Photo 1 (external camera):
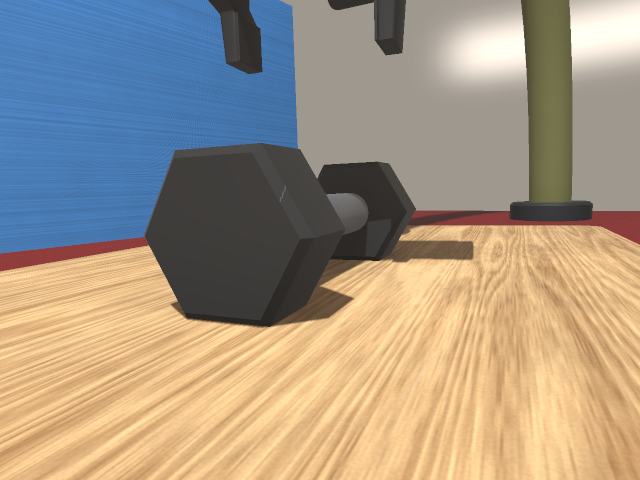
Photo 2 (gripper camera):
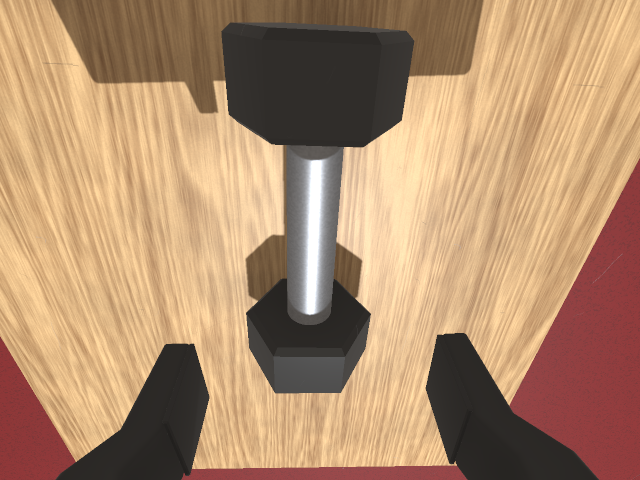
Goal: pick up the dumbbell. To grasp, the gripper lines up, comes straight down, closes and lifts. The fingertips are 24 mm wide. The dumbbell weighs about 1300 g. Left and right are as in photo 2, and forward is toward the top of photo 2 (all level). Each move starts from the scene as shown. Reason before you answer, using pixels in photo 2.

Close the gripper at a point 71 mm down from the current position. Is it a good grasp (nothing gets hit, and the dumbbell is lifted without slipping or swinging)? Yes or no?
Open fingertips: (239, 241) and (385, 236)
Their height above the table: 38 mm
Way in: clear.
The fingers overlap it by 4 mm from their tips.
They meet a corner or a slope.
That's too steep for friction to hold.
Answer: No

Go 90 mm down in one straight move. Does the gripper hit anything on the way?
Path of the gripper's tip: (317, 366) to (312, 219)
Height above the table: 109 mm to 19 mm
Nothing is in the way.
Answer: No

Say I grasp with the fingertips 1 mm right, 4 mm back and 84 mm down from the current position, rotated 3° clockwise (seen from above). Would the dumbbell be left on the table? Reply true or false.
Open fingertips: (245, 230) and (381, 233)
Their height above the table: 25 mm
Way in: clear.
The fingers overlap it by 17 mm from their tips.
Width at the pads: 23 mm
Once gripped, the pads press on it head-on.
Weight: about 1300 g
Center of mass: (312, 231), 4 mm horizontally from the middle of where it's gripped
The pads can hold that.
Answer: false
